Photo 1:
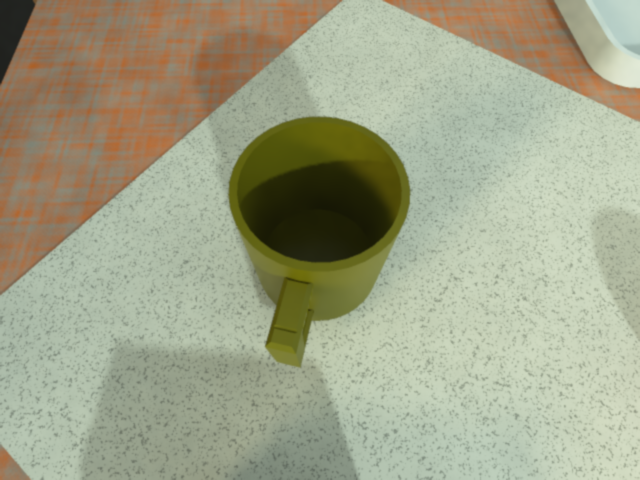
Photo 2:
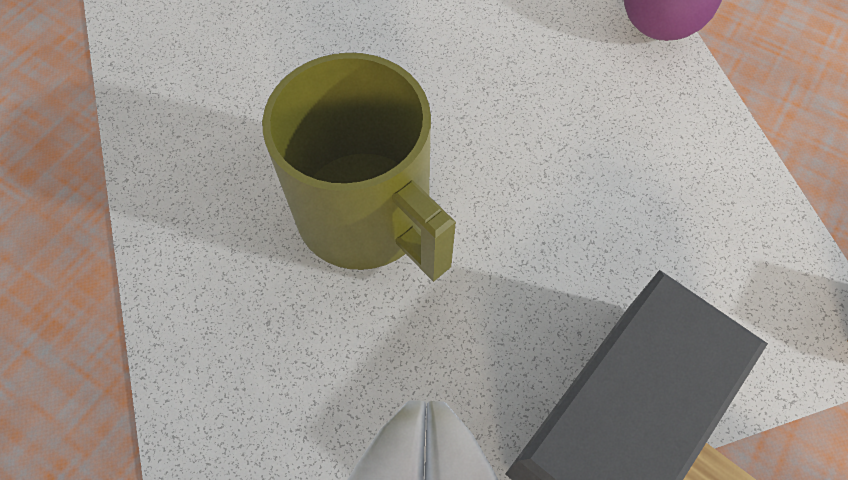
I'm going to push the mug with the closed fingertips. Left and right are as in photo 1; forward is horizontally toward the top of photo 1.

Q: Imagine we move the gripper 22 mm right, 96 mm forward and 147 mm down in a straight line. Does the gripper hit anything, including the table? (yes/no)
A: no
